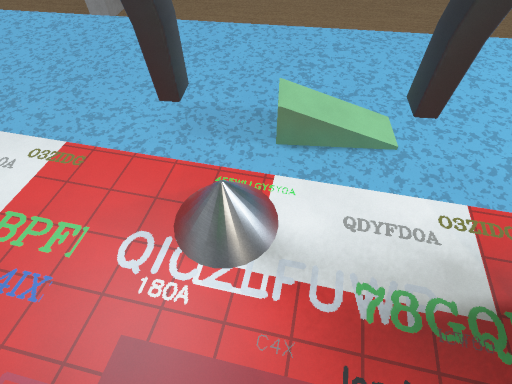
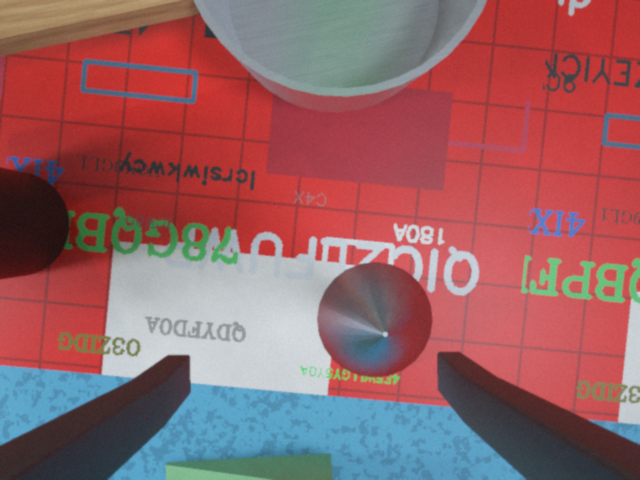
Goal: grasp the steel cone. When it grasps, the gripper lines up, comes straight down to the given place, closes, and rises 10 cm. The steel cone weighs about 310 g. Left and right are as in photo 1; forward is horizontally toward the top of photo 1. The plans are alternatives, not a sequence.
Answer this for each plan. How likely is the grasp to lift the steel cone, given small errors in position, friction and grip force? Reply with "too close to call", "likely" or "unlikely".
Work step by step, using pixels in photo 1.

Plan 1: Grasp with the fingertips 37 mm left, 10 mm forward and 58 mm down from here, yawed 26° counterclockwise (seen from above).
Open fingertips: (137, 199) and (291, 160)
Their height above the table: 29 mm
Way in: clear.
The fingers overlap it by 7 mm from their tips.
They meet a corner or a slope.
That's too steep for friction to hold.
Answer: unlikely

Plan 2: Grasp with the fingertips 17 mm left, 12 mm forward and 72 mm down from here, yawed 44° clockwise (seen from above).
Open fingertips: (211, 154) and (307, 242)
Their height above the table: 14 mm
Way in: clear.
The fingers overlap it by 8 mm from their tips.
They meet a corner or a slope.
That's too steep for friction to hold.
Answer: unlikely
